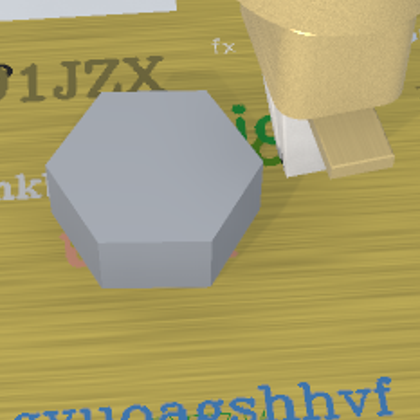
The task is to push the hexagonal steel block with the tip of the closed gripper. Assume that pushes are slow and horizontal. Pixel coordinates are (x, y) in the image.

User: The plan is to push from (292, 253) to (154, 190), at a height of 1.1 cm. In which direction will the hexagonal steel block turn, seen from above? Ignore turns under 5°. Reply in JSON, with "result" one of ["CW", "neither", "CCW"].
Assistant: {"result": "neither"}

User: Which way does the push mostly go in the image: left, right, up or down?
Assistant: left
